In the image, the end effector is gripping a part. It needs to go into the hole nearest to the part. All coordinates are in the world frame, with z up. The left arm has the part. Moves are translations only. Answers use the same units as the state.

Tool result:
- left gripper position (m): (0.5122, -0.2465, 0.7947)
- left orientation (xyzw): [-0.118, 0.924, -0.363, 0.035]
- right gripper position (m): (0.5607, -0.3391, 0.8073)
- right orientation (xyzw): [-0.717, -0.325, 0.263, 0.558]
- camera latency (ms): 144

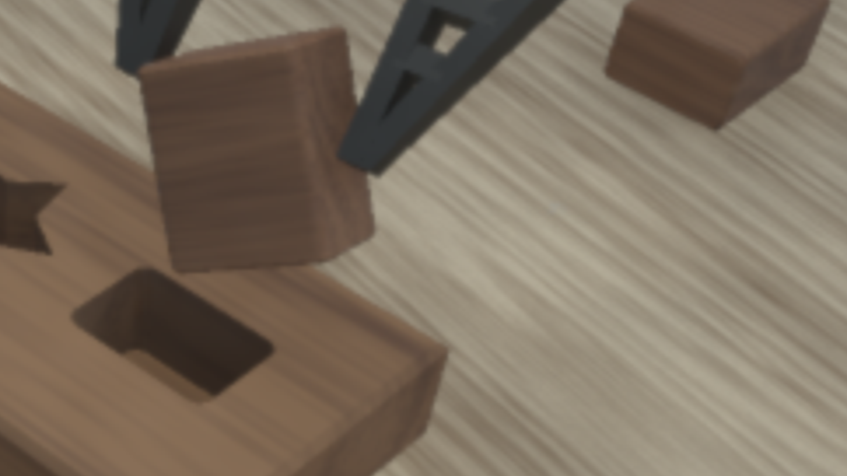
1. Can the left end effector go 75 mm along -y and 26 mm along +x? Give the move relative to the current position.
(0.0260, -0.0750, 0.0000)
